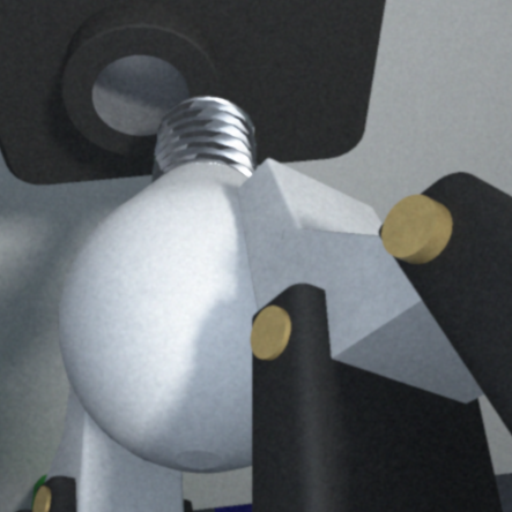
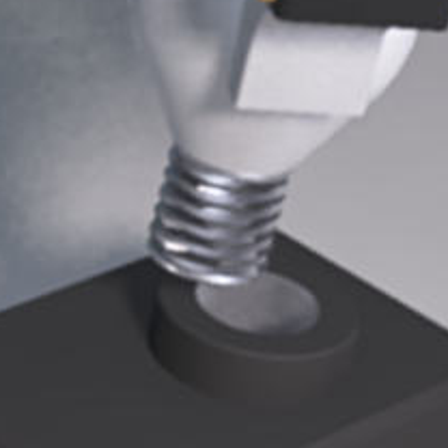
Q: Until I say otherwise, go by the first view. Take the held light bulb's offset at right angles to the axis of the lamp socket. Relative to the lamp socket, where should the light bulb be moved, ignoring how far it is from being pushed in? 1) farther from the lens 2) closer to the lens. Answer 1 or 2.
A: 2
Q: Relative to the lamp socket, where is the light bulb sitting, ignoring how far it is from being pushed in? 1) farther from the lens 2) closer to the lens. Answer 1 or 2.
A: 1
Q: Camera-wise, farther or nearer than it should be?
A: Farther
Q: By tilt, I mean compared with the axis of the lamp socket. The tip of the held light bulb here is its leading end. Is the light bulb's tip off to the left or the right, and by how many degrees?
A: The right, 4.3°
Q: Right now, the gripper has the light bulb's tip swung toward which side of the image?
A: Right
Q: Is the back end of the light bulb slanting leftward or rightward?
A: It slants leftward.
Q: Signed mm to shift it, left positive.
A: 11 mm
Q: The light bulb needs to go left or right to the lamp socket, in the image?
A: Left
